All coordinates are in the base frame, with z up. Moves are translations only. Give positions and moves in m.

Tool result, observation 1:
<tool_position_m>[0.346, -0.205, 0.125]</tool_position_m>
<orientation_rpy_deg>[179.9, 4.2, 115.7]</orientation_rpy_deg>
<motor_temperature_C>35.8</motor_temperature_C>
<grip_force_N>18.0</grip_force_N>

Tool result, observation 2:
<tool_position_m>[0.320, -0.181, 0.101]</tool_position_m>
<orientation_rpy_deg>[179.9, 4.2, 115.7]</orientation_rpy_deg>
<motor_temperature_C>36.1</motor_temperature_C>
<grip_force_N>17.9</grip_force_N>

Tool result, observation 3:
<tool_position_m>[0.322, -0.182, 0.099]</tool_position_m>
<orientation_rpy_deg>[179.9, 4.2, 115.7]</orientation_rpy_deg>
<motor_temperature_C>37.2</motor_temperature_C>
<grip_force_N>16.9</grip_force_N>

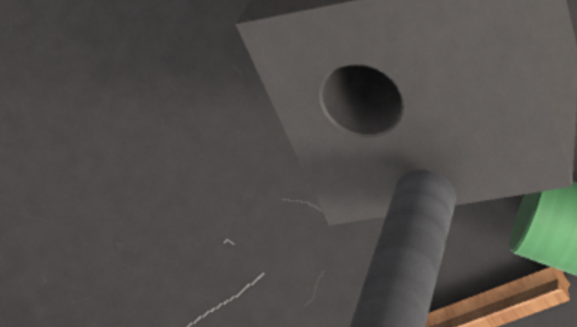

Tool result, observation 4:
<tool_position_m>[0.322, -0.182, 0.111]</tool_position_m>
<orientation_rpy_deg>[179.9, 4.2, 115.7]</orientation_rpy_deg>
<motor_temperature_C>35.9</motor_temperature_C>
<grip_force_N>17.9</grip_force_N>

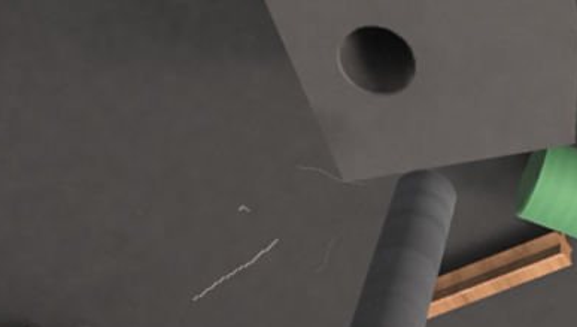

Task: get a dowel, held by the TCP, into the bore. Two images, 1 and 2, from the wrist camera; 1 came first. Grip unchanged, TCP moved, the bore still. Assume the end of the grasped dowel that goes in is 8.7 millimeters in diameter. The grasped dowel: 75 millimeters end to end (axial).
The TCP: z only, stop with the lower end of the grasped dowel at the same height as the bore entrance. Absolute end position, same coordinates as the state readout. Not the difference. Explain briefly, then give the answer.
Now at [0.322, -0.182, 0.111]
Move by [0.000, 0.000, -0.015]
x: 0.322 + 0.000 = 0.322
y: -0.182 + 0.000 = -0.182
z: 0.111 - 0.015 = 0.096
Answer: [0.322, -0.182, 0.096]
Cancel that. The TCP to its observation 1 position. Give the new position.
[0.346, -0.205, 0.125]
